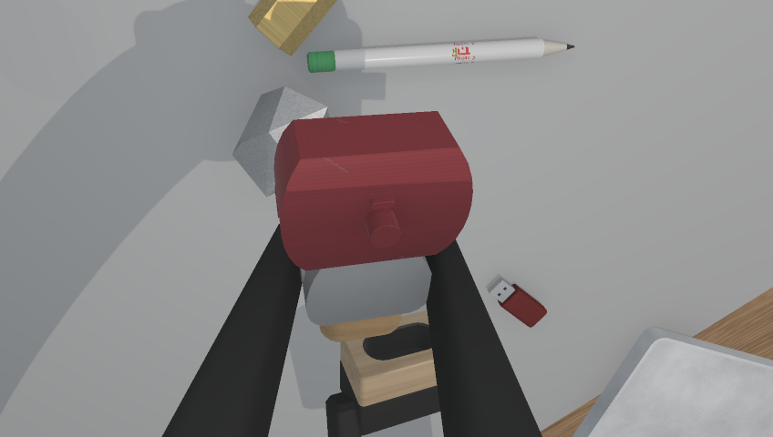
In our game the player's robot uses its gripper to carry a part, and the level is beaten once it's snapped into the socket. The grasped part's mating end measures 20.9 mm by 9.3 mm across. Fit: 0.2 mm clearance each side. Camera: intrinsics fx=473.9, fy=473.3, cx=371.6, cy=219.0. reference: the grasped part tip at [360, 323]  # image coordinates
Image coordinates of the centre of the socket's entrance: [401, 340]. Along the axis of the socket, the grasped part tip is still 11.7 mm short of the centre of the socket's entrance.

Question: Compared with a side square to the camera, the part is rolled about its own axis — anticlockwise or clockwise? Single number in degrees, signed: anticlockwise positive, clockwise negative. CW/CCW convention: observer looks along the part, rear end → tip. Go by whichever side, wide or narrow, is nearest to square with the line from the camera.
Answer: +15

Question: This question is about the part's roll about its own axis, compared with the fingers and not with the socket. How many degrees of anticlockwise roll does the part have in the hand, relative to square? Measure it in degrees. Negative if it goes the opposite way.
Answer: +14

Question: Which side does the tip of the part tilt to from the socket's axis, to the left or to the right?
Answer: Left

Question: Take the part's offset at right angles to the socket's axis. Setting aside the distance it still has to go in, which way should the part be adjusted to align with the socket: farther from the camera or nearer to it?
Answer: Farther

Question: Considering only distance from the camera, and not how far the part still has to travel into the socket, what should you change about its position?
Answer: Move it farther from the camera

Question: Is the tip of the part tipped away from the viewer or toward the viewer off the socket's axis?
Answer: Away

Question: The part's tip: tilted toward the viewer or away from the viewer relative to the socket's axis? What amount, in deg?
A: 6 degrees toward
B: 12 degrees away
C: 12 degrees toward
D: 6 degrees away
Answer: B

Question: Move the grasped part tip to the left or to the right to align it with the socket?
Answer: Right

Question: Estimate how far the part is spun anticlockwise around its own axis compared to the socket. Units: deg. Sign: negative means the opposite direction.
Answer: -8

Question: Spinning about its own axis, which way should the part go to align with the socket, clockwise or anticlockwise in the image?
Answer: It should go anticlockwise.
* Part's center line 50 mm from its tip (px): [372, 166]
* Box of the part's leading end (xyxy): [321, 306, 397, 341]
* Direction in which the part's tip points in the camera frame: [-0.06, 0.73, 0.68]
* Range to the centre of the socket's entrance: 13.7 cm
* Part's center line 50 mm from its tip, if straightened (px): [367, 139]
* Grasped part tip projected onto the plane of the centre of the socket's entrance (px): [358, 355]
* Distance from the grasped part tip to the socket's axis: 13.3 mm
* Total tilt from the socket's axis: 12 degrees
